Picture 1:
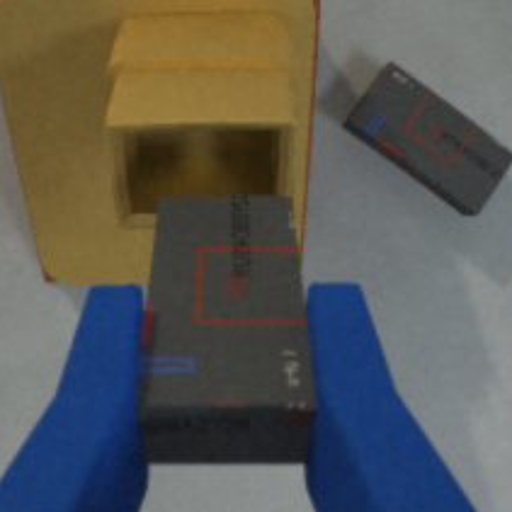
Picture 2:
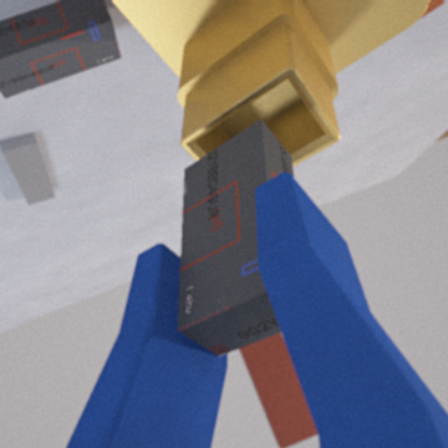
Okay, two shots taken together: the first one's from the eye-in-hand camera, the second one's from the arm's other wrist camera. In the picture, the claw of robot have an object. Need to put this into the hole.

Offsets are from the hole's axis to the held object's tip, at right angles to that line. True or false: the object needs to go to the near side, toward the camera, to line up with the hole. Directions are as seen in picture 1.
True

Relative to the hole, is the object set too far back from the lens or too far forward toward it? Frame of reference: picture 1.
Too far back from the lens, 4 mm.

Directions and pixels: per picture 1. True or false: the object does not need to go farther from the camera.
True

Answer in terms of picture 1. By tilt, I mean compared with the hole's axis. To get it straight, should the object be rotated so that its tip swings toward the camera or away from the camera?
Toward the camera

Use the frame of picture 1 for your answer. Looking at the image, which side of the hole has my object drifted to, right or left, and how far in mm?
Right, 4 mm
